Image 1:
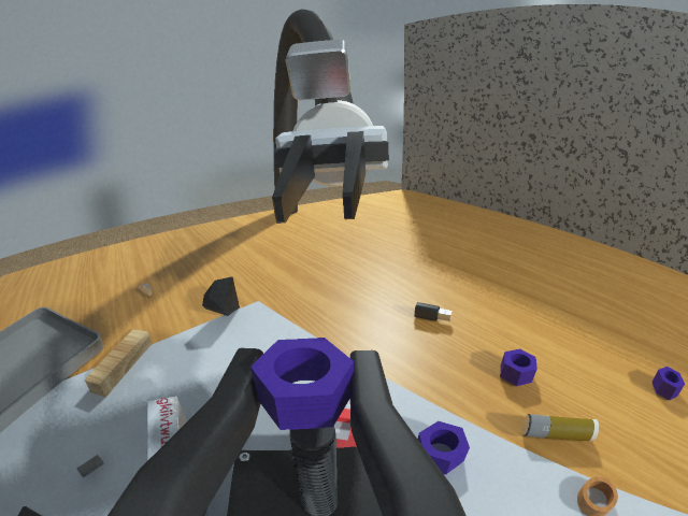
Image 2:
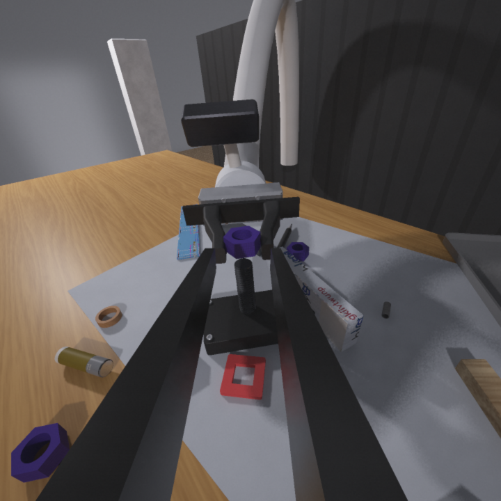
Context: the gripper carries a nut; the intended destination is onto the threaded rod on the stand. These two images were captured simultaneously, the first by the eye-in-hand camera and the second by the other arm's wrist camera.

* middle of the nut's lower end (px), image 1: (305, 397)
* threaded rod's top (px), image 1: (312, 430)
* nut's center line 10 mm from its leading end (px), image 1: (302, 374)
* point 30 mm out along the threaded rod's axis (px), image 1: (306, 363)
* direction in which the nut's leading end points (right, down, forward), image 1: [0.00, 0.92, 0.40]
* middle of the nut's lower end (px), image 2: (243, 248)
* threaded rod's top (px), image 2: (243, 263)
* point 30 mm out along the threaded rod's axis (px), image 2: (240, 232)
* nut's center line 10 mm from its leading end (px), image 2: (242, 238)
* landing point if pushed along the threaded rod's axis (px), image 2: (244, 263)
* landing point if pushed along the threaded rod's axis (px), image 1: (308, 428)
